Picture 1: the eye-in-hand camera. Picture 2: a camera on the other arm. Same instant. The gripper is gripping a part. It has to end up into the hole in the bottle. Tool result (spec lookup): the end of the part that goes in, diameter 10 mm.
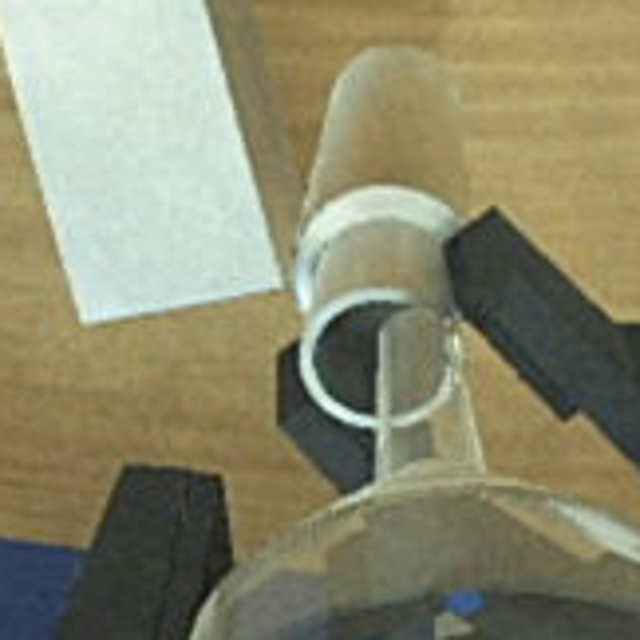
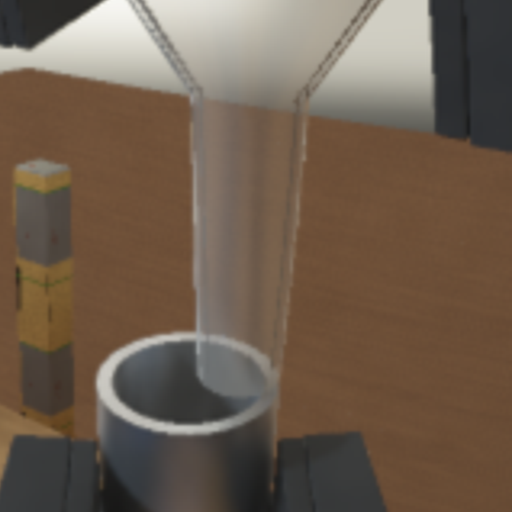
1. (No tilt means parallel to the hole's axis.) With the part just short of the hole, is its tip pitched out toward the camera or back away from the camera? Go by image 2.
Back away from the camera

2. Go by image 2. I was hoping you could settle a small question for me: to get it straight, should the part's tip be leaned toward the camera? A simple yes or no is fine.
Yes

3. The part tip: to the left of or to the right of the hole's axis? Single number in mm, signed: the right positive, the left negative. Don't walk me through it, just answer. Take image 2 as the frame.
4.9

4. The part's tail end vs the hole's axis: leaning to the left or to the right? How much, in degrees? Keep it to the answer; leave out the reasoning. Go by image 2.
0°

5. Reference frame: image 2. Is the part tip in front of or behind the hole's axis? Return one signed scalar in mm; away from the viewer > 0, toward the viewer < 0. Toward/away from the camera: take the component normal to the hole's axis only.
0.4

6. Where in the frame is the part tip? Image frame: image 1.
[416, 339]

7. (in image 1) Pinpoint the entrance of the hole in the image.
[380, 360]

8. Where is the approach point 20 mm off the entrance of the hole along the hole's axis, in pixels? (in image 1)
[375, 452]

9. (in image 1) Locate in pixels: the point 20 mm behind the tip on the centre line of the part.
[427, 441]

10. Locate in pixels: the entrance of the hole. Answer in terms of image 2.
[188, 380]

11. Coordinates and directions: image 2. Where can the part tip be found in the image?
[239, 371]

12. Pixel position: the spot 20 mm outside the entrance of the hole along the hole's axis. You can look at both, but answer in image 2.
[189, 197]

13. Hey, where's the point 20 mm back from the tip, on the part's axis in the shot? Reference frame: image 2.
[246, 196]

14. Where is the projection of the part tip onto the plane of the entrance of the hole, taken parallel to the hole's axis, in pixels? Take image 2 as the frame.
[238, 378]

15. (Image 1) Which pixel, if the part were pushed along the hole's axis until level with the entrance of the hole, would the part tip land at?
[416, 336]
